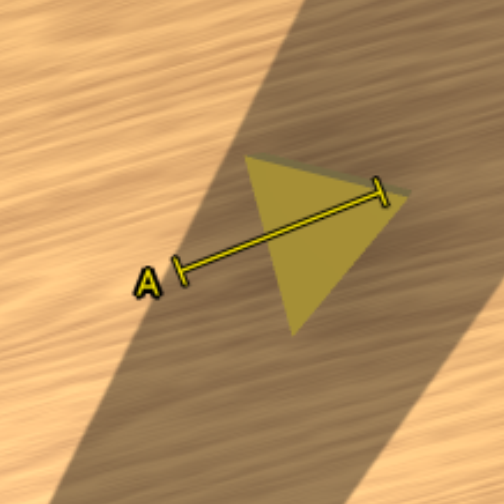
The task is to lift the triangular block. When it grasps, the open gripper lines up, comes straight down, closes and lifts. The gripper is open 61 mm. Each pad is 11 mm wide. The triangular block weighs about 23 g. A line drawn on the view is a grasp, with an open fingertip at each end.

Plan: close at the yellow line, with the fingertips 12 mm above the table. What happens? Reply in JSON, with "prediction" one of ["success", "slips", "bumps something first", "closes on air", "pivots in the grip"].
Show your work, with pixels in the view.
Open fingertips: (180, 271) and (380, 192)
Way in: a finger hits the triangular block at (375, 189).
Answer: {"prediction": "bumps something first"}
